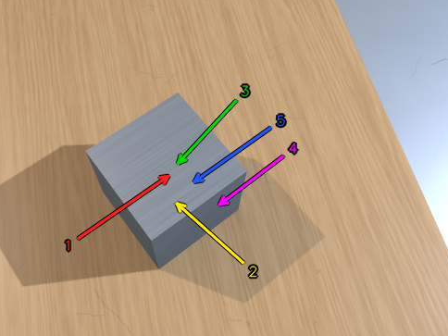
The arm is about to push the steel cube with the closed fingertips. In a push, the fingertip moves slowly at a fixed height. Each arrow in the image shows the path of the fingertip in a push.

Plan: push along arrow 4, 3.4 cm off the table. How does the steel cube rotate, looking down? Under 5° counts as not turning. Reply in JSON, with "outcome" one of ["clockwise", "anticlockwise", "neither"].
{"outcome": "clockwise"}
